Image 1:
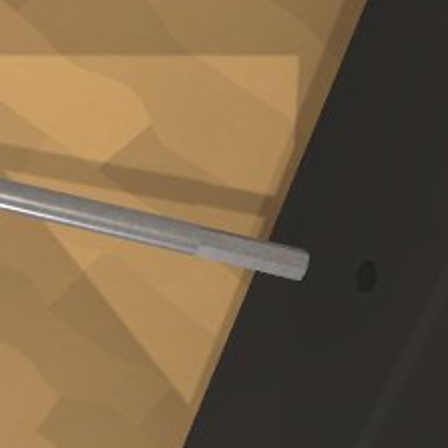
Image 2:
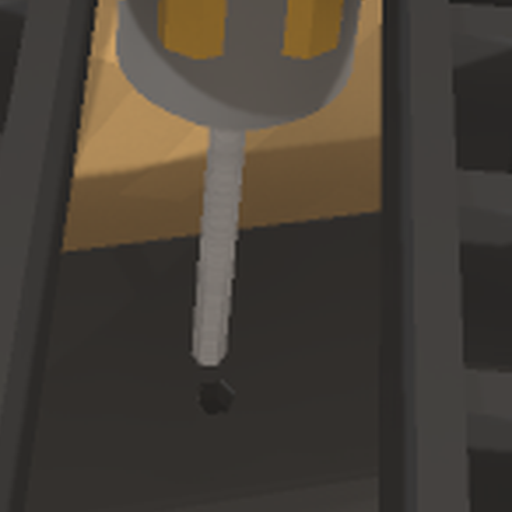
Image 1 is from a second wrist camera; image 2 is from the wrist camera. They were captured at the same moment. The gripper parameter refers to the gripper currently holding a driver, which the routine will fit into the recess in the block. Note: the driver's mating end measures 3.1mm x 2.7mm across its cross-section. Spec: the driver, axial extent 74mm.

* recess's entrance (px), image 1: (364, 276)
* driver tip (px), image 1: (304, 265)
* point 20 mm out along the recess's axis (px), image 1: (155, 254)
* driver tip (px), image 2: (208, 355)
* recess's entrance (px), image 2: (214, 397)
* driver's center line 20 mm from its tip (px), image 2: (221, 197)
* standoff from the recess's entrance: 4.7 mm
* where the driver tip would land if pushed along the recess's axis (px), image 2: (203, 378)
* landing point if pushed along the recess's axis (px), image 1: (352, 270)

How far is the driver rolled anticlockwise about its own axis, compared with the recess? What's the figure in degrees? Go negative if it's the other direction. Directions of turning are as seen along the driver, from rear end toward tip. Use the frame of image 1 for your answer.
-16

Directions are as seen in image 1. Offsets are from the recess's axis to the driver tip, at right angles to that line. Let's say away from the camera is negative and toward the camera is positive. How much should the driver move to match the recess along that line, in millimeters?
+2.1 mm

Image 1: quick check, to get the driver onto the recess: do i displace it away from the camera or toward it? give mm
toward the camera, 2.1 mm

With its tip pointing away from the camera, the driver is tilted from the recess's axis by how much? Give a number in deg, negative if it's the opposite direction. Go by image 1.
-12

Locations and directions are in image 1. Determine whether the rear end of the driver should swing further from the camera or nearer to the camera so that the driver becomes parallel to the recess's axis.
nearer

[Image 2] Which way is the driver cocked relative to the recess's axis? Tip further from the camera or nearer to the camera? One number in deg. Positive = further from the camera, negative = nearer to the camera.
-13

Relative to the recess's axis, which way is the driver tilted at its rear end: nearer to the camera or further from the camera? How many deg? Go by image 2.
13° further
